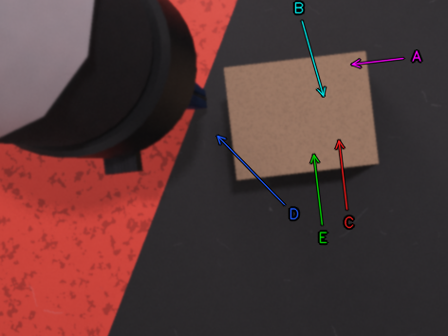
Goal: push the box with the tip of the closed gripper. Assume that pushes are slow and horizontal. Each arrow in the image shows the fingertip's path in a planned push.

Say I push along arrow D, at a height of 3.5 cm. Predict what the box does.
It slides, and turns clockwise by about 30° (seen from above).
